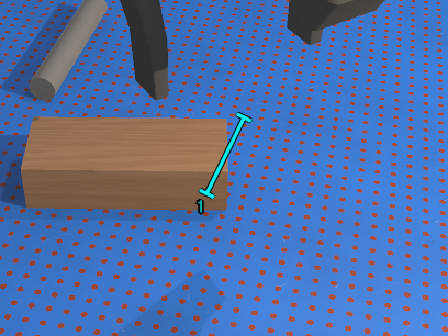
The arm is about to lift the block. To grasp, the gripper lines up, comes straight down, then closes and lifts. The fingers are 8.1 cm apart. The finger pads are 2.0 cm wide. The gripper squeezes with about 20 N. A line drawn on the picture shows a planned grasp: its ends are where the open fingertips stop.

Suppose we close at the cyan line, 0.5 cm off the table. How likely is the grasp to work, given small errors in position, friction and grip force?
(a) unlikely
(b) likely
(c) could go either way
a
